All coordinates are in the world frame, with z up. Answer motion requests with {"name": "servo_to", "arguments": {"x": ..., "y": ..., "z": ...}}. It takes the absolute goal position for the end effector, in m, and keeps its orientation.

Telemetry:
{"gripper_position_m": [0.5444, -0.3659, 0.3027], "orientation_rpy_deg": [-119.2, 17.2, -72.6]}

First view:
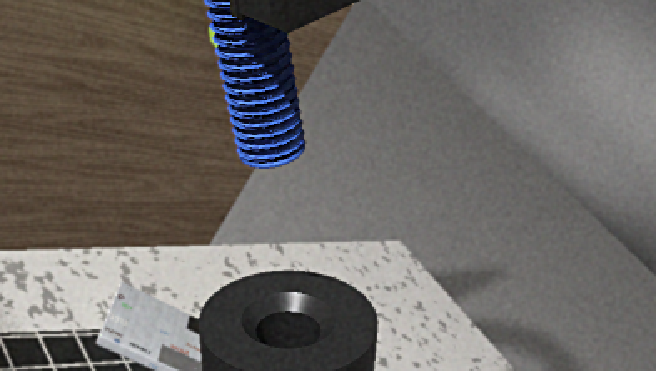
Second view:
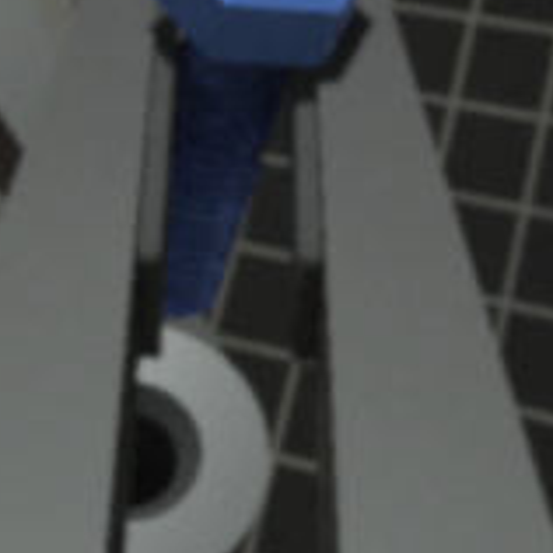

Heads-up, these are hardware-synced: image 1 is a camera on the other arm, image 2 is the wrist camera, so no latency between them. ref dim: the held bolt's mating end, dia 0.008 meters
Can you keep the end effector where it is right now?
{"name": "servo_to", "arguments": {"x": 0.5444, "y": -0.3659, "z": 0.3027}}
